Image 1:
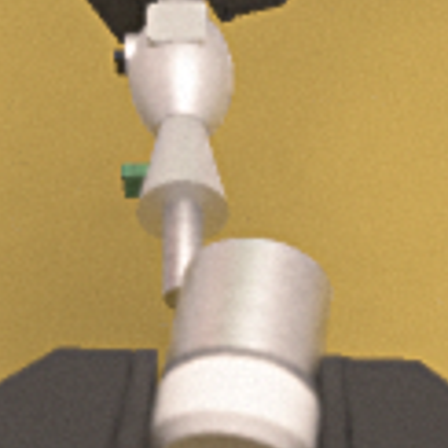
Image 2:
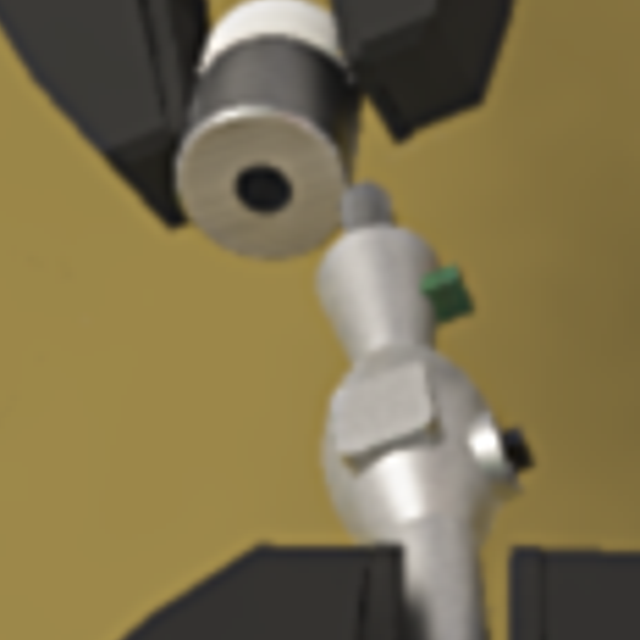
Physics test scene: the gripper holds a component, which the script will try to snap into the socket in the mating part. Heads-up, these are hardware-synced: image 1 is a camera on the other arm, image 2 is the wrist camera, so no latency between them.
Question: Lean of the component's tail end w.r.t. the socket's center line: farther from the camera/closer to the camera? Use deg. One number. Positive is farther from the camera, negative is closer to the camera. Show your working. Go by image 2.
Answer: Tip at (365, 203)
50 mm back along its center line: (429, 544)
If it were straight, that would be at (321, 567)
The difference has a component of 33.3 px closer to the camera
At about 9.33 px/mm, that's 33.3 / 9.33 = 3.6 mm
Its tail end leans asin(3.6 / 50) = 4° that way, so its tip points farther from the camera
So: -4
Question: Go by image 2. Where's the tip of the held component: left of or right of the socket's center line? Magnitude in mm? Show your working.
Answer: Tip at (365, 203), socket at (263, 189)
Gap along the axis ≈ 0.6 mm
Pushed straight in, it lands at (365, 200)
Its miss has a component of 102.6 px right
Scale that way ≈ 10.29 px/mm
Offset = 102.6 / 10.29 = 10.0 mm
So: 10.0 mm right
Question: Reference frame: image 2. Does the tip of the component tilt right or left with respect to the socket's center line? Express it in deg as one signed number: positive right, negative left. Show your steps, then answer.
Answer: Tip at (365, 203)
50 mm back along its center line: (429, 544)
If it were straight, that would be at (321, 567)
The difference has a component of 100.5 px right
At about 13.02 px/mm, that's 100.5 / 13.02 = 7.7 mm
Its tail end leans asin(7.7 / 50) = 9° that way, so its tip points left
So: -9
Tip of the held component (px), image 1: (183, 298)
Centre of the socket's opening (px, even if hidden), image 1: (257, 285)
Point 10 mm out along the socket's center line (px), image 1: (268, 220)
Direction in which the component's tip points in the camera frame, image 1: [0.06, 0.82, -0.56]
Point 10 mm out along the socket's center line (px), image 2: (251, 248)
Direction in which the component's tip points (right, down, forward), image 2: [-0.15, -0.67, 0.73]
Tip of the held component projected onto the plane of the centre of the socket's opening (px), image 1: (183, 302)
